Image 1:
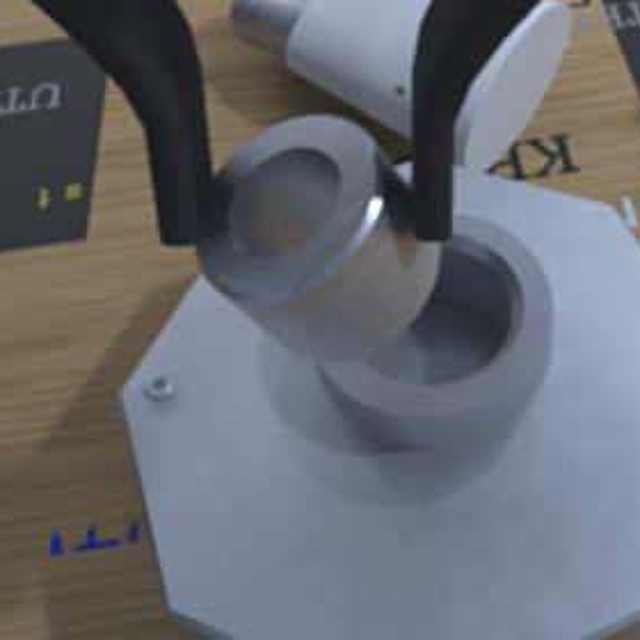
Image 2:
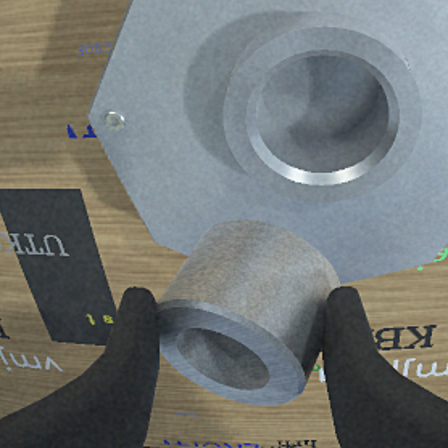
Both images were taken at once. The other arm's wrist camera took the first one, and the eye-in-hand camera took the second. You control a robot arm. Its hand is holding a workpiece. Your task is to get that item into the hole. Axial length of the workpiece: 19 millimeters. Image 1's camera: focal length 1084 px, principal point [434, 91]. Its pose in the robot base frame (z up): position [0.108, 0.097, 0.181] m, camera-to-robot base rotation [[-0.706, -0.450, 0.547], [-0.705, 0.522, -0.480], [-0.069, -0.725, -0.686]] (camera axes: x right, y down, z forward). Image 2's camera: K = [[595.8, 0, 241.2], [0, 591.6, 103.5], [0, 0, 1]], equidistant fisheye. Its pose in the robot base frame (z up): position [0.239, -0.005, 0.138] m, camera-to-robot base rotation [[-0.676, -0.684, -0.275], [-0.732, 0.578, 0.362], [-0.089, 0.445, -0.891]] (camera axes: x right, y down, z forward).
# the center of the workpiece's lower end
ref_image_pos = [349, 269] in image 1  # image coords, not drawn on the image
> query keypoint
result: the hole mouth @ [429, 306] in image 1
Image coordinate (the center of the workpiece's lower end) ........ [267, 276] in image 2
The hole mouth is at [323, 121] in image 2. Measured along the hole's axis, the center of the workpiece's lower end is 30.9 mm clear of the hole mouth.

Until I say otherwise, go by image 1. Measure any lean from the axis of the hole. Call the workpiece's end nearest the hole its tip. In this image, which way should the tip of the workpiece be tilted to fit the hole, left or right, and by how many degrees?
Left, 19 degrees
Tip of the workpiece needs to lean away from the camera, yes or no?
No
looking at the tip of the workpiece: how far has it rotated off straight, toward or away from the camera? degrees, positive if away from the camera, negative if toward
+5°
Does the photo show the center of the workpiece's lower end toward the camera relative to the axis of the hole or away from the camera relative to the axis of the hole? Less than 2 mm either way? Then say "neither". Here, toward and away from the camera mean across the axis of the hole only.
Toward
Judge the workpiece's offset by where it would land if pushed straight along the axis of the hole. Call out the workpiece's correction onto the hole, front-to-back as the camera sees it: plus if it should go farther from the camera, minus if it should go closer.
+13.9 mm
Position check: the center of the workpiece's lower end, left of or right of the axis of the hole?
Left
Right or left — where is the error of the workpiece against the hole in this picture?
Left
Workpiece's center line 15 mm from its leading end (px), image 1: [298, 216]
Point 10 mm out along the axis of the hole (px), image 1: [425, 269]
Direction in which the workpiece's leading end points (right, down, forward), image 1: [0.38, 0.58, 0.73]
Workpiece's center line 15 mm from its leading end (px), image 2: [232, 341]
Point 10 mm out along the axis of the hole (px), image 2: [324, 146]
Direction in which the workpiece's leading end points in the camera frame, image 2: [0.40, -0.51, 0.76]
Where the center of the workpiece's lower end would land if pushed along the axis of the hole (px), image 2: [275, 180]
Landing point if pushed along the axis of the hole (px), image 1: [373, 389]
